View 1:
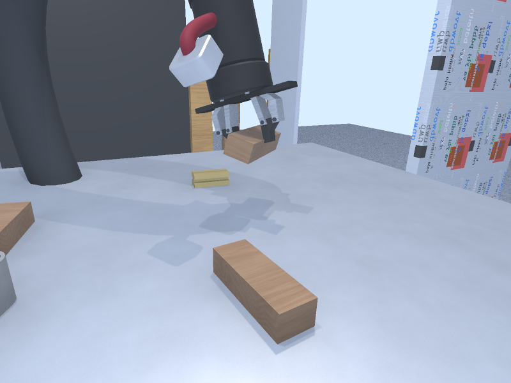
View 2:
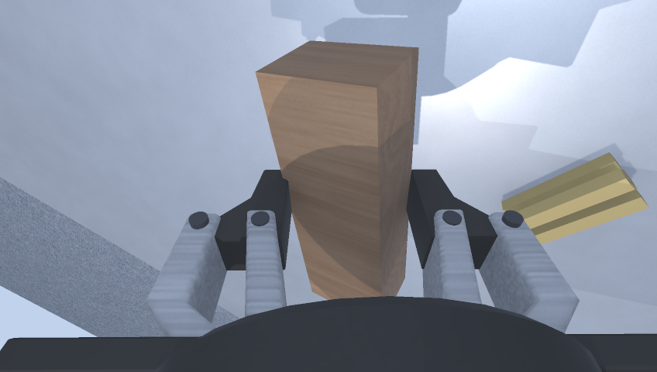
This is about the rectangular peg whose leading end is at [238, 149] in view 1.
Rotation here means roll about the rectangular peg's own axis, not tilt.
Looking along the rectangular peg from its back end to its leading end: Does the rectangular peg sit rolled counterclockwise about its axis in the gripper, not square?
Yes

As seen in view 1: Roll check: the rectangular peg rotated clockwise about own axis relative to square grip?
Yes

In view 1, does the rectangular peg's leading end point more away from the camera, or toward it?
Toward

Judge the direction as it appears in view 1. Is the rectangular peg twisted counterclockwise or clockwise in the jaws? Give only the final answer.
Clockwise

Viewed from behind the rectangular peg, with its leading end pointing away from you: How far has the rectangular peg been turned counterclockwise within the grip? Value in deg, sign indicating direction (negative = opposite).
32
